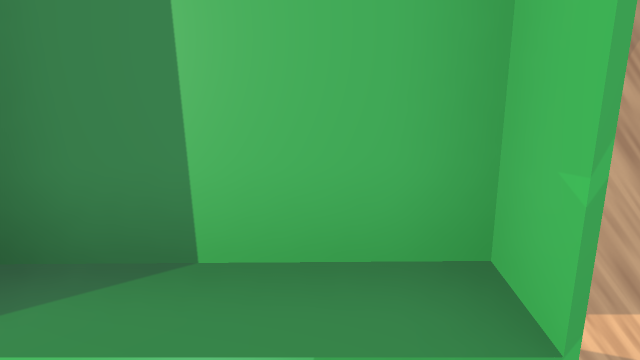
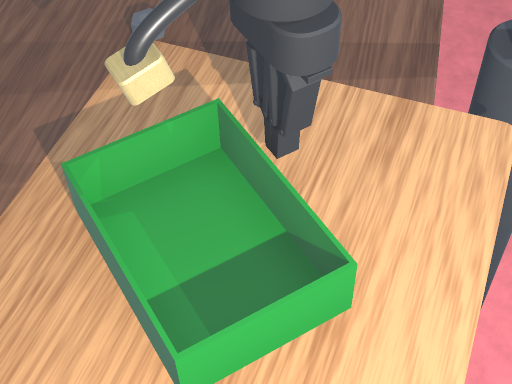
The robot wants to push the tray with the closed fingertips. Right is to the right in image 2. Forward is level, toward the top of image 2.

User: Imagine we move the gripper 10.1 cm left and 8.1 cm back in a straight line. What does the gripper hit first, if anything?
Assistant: The tray
